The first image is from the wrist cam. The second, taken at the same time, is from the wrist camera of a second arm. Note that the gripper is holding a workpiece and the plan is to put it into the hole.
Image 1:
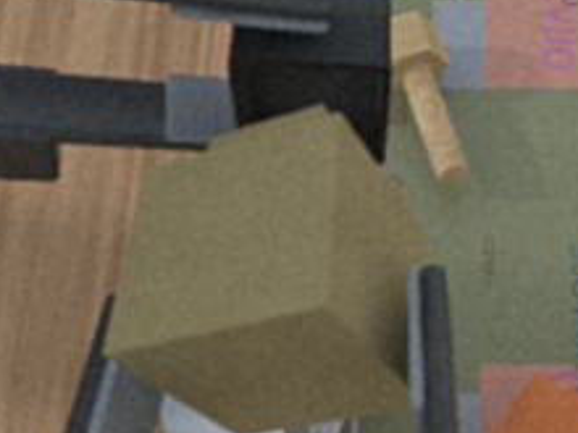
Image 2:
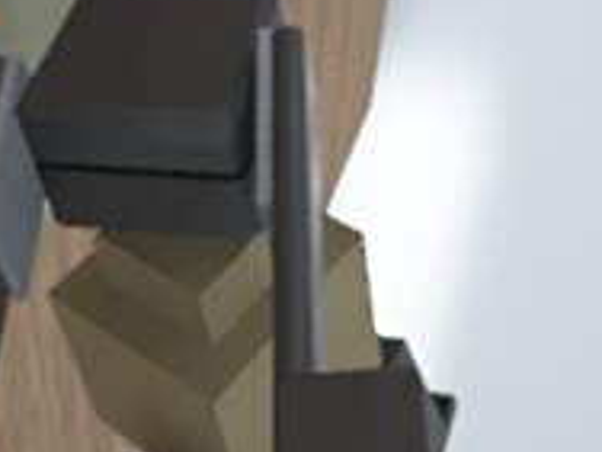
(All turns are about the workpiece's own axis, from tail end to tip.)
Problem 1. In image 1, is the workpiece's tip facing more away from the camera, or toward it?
away
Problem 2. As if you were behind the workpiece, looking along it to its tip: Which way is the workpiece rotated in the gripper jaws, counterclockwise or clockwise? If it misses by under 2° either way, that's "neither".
counterclockwise
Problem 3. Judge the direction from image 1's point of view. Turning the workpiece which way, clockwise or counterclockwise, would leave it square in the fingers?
clockwise
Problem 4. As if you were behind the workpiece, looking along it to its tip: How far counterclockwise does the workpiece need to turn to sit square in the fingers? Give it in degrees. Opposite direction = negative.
-17
